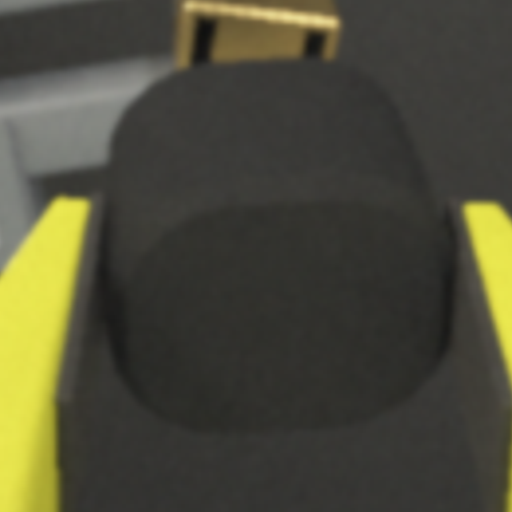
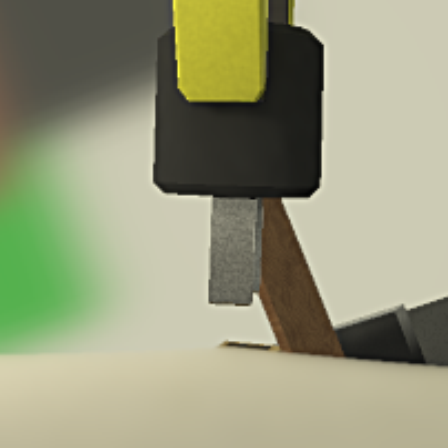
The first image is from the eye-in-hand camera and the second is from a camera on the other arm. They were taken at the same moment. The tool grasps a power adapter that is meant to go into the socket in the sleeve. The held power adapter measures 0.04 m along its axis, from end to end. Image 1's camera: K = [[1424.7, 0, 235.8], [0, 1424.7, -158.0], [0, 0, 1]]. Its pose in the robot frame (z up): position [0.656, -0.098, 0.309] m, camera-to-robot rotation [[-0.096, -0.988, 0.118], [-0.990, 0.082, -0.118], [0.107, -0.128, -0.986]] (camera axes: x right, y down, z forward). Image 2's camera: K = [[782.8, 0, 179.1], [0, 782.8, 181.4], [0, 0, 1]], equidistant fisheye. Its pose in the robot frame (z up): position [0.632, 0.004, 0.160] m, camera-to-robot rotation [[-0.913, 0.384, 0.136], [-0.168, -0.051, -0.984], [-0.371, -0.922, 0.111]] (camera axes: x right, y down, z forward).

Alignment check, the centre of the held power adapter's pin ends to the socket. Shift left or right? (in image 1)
Right

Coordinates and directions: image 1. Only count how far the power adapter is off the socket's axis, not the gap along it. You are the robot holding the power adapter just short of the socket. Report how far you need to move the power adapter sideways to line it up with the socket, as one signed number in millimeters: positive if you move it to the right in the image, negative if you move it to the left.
+2.0 mm

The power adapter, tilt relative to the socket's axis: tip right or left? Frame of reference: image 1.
Left

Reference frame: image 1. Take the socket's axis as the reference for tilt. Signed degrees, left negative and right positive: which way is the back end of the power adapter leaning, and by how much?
+2.6°

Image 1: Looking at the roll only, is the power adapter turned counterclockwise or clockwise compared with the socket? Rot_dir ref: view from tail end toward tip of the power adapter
Counterclockwise

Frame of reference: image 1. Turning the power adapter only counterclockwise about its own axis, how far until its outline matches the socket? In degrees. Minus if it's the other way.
-10.1

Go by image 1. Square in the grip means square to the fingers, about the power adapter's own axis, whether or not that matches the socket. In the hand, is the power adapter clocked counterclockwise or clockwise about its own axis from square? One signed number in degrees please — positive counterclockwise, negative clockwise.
2.3

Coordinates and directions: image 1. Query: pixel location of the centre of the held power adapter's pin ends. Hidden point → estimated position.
(243, 91)

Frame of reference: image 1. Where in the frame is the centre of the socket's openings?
(257, 53)

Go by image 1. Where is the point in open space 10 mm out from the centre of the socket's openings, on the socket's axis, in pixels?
(261, 93)

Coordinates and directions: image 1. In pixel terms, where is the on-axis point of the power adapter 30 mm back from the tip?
(272, 249)

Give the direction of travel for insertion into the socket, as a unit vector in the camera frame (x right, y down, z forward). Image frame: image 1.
[-0.03, -0.29, 0.96]

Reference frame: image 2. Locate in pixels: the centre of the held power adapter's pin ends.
(235, 298)

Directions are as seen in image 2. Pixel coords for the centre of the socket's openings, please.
(236, 356)

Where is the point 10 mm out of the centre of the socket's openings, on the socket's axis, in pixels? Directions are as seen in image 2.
(238, 294)

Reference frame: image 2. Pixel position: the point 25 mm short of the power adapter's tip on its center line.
(240, 134)

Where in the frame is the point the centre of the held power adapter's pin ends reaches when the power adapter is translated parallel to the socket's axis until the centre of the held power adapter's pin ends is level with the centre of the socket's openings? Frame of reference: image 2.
(233, 359)

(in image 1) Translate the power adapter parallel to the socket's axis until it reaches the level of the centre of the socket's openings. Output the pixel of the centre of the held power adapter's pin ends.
(240, 51)

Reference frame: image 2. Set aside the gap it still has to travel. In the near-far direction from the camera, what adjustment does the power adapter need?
Move it farther from the camera.

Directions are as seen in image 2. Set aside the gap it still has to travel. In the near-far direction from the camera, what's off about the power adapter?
It's too near the camera.
